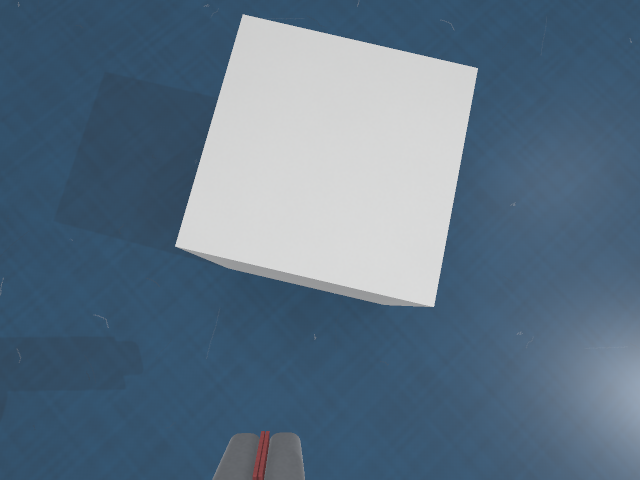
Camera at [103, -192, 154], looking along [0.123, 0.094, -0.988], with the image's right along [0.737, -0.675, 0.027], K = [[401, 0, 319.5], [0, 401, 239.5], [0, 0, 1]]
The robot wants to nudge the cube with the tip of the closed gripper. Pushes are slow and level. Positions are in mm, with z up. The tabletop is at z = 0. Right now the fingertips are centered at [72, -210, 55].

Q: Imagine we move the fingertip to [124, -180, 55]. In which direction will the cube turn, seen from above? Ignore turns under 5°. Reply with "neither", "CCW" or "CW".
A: CCW

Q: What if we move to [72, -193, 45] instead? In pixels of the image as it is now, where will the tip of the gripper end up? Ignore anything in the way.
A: [225, 386]

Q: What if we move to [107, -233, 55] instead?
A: [441, 418]

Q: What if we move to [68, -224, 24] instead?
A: [295, 460]
